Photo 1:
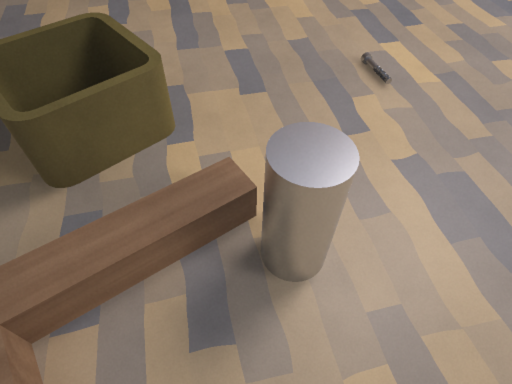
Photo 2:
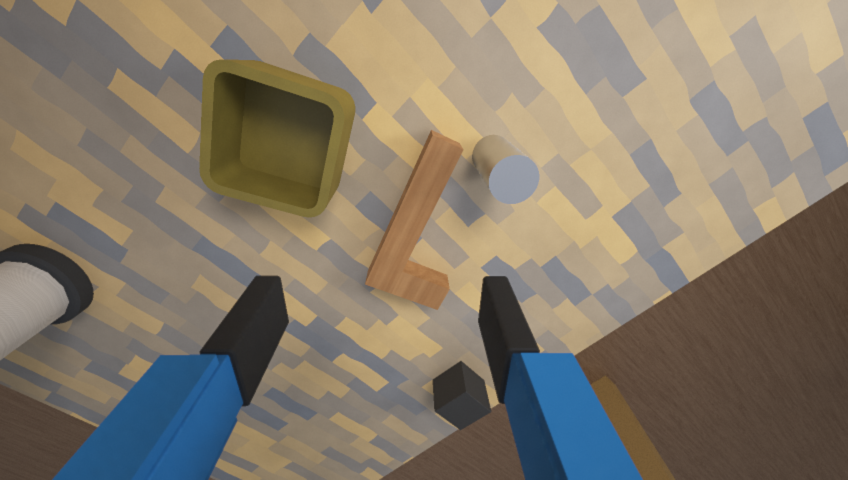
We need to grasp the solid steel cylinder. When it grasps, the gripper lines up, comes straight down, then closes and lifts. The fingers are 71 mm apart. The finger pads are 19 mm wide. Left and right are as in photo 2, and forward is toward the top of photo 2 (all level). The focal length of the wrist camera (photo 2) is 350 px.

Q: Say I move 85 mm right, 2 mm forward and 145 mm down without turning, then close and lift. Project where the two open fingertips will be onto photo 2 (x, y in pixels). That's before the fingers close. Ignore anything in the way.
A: [465, 177] and [560, 178]

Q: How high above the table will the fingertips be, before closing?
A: 76 mm

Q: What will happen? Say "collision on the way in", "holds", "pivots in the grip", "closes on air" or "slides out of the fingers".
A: holds

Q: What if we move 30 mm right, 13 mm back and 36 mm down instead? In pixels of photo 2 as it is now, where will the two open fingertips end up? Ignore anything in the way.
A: [379, 275] and [527, 275]

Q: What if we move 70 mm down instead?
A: [327, 222] and [458, 223]

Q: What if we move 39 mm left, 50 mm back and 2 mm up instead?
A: [210, 401] and [381, 400]

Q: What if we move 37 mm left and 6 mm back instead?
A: [185, 314] and [379, 314]
